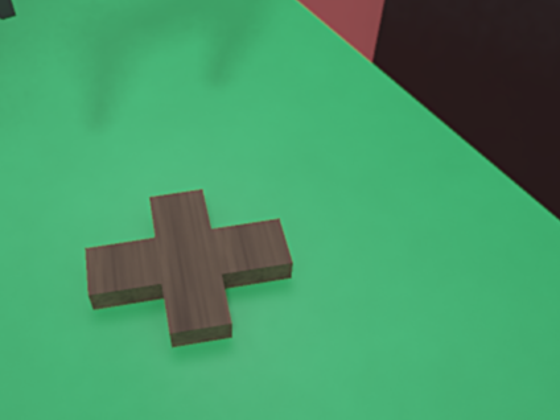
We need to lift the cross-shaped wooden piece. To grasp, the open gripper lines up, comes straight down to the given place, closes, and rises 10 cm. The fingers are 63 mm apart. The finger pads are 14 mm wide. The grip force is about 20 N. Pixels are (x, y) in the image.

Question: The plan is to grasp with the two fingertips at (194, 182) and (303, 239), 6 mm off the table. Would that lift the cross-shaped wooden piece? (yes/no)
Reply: no
